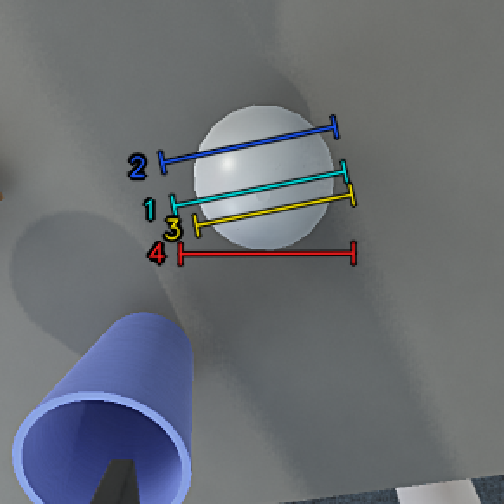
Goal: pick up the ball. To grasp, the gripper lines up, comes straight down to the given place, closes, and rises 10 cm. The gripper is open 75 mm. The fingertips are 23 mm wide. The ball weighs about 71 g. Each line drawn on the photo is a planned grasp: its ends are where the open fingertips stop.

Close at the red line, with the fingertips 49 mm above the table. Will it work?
No.
